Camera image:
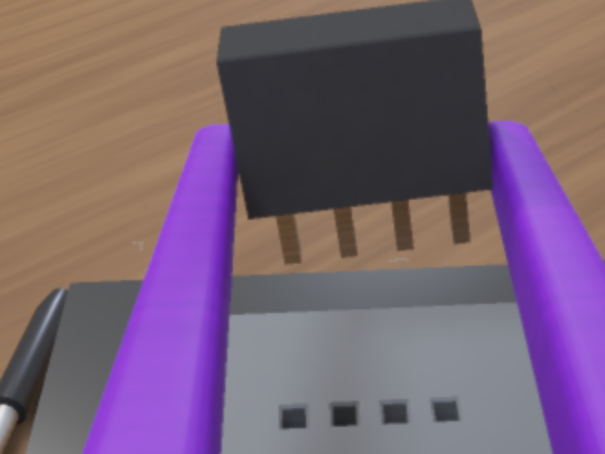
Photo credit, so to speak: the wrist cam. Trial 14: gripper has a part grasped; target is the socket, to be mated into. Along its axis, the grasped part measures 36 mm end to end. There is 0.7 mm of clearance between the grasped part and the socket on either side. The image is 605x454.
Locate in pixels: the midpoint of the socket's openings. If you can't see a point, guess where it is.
(370, 412)
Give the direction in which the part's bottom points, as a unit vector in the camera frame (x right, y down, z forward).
[0.12, 0.89, 0.43]
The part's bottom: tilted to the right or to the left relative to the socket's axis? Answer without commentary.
right
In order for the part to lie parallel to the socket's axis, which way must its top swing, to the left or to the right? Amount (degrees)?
right, 6°
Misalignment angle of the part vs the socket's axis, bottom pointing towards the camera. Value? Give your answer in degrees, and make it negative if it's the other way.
1
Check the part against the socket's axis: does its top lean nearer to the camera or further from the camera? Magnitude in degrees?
further, 1°
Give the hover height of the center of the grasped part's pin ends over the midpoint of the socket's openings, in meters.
0.034 m
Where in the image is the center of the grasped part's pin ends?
(376, 248)
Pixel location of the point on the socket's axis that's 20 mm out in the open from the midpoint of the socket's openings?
(369, 318)
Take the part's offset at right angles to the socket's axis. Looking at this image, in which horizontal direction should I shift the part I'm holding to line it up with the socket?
To the left.
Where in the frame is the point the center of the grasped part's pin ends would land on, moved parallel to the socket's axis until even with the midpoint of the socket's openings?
(377, 413)
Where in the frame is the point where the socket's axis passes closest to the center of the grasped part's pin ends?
(368, 247)
